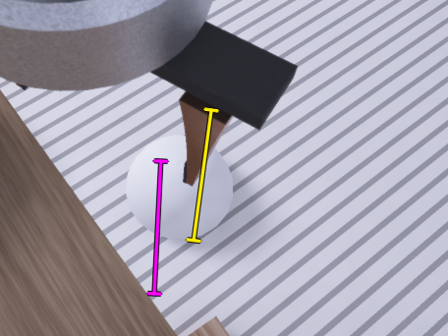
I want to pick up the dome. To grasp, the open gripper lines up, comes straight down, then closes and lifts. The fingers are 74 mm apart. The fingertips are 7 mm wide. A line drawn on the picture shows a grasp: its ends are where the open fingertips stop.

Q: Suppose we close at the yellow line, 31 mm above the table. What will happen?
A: The fingers miss it, and close on air.
